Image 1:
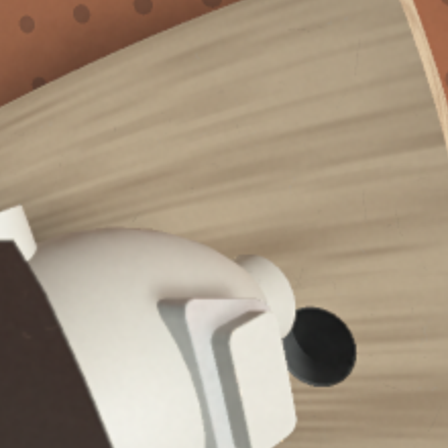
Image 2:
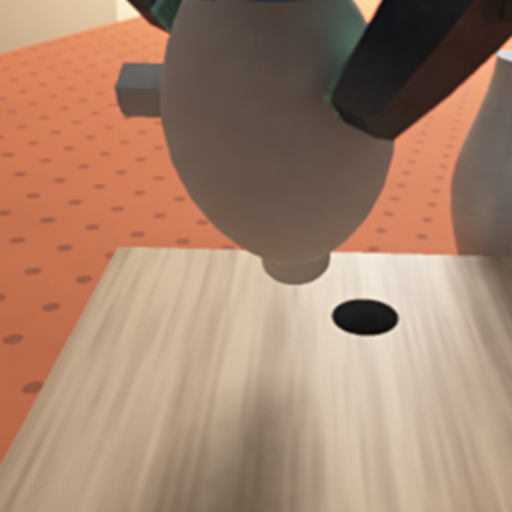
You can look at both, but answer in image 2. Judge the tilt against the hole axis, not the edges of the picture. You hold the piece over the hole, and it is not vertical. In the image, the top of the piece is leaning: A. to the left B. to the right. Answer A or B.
A

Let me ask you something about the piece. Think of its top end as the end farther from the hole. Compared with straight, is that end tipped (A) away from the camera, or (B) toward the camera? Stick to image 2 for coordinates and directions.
B

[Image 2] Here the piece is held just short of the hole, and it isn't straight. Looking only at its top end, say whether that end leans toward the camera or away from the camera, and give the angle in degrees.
Toward the camera, 17.8°

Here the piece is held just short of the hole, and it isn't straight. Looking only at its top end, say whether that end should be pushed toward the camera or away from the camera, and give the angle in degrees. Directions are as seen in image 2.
Away from the camera, 17.8°

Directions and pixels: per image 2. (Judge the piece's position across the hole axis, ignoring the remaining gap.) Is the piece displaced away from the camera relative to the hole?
No

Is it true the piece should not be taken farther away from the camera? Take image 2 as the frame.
No

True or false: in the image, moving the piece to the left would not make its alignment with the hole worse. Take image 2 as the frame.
False

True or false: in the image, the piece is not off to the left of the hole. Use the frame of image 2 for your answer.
False
